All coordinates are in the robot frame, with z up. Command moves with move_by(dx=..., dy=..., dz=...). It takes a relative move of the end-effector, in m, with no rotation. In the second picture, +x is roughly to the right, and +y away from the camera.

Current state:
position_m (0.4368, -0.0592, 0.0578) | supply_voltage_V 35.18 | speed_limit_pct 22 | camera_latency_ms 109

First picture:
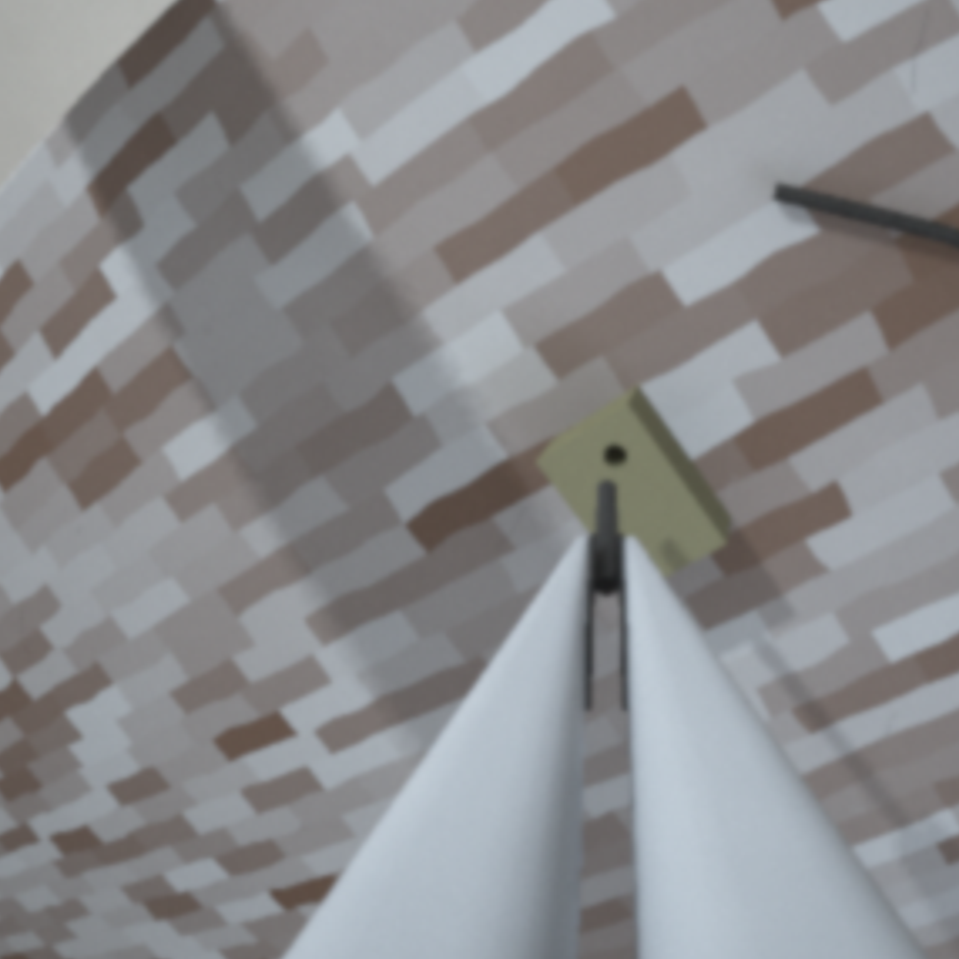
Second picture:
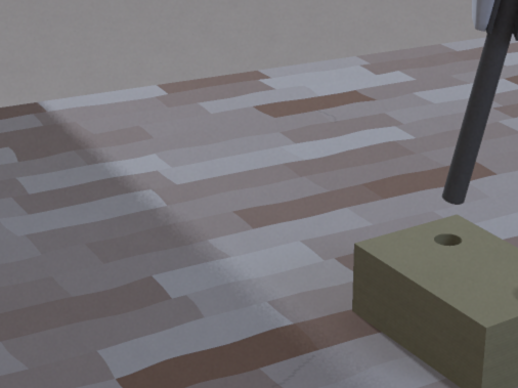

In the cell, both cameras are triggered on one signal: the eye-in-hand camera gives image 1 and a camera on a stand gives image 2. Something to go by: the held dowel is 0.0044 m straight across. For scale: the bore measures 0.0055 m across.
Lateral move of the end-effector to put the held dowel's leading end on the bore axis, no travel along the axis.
move_by(dx=-0.0008, dy=0.0036, dz=0.0000)
